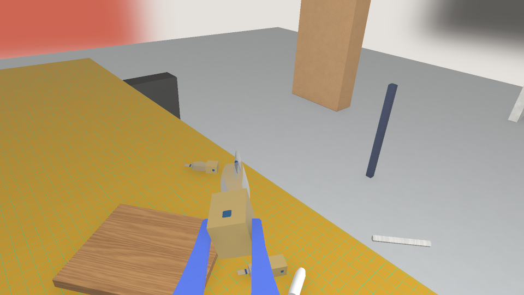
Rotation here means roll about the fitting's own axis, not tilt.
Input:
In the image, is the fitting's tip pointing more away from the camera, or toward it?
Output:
Away
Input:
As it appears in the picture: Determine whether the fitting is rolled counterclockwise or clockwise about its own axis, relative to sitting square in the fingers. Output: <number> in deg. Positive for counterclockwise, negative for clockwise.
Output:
12
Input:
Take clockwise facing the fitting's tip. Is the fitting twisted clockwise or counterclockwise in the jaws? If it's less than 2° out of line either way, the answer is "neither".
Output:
Clockwise
